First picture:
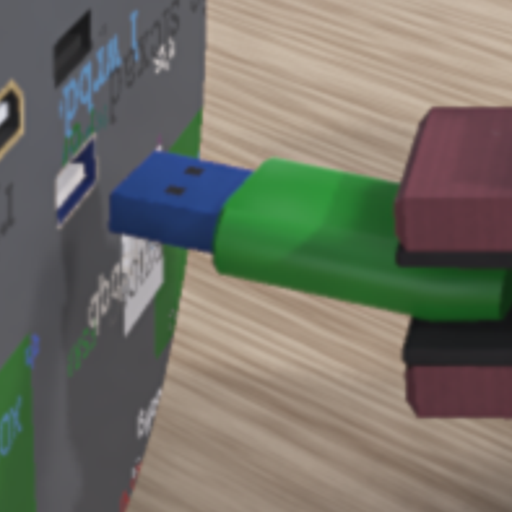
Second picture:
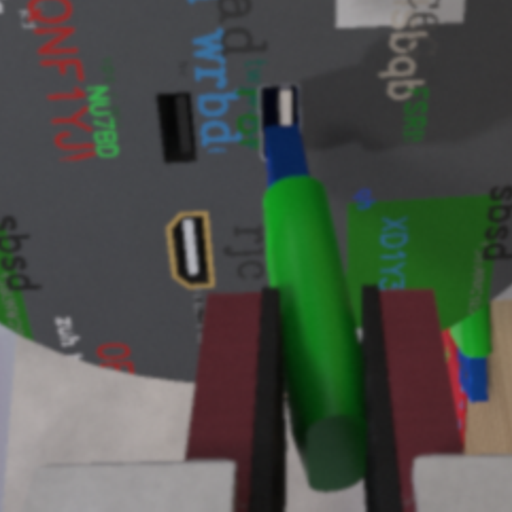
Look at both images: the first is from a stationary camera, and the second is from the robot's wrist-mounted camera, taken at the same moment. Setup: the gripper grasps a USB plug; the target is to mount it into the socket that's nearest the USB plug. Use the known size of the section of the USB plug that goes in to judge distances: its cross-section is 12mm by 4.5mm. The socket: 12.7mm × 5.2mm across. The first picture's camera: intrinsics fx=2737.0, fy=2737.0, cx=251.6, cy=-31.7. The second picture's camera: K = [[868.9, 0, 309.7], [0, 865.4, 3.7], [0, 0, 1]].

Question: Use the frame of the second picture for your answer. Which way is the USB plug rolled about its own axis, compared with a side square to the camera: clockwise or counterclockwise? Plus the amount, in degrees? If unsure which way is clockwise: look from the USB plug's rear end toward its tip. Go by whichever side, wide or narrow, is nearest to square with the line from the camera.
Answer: Clockwise, 5.7 deg
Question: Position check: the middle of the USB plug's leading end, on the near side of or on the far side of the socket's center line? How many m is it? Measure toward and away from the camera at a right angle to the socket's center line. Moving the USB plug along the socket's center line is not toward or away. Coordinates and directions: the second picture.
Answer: Far side, 0.001 m
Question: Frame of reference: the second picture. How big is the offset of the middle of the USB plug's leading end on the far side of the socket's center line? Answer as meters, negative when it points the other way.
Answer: 0.001
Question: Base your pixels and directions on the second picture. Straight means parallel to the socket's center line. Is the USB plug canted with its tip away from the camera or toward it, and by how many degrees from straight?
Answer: Tip toward the camera, 5.4°
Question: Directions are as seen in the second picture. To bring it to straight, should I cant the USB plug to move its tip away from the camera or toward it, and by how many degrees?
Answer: Tip away from the camera, 5.4°
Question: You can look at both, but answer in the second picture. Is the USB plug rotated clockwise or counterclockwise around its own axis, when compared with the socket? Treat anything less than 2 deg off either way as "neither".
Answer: neither
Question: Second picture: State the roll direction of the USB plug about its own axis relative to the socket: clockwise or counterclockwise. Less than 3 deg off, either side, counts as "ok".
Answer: ok
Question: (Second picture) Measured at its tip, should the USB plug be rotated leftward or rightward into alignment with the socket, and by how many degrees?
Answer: Rightward, 4.2°
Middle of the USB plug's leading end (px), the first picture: (130, 190)
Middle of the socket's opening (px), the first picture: (76, 180)
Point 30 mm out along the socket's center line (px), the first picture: (364, 207)
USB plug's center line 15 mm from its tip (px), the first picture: (270, 219)
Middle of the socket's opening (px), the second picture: (280, 123)
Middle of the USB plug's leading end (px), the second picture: (283, 157)
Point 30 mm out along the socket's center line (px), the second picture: (292, 291)
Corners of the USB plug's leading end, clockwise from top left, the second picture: (264, 125), (299, 122), (300, 186), (268, 190)
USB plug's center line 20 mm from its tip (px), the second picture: (305, 280)
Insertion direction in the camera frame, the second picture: [-0.08, -0.49, 0.87]
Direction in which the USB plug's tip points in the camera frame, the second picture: [-0.15, -0.57, 0.81]
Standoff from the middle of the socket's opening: 0.006 m
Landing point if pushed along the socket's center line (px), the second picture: (281, 128)
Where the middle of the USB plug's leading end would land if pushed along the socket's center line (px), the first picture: (73, 184)
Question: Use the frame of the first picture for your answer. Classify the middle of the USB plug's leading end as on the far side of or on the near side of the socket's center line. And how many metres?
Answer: Near side, 0.001 m
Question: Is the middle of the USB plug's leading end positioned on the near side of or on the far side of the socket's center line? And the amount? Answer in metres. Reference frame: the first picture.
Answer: Near side, 0.001 m
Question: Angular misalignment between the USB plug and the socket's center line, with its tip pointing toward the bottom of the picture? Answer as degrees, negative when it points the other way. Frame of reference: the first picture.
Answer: -6.1
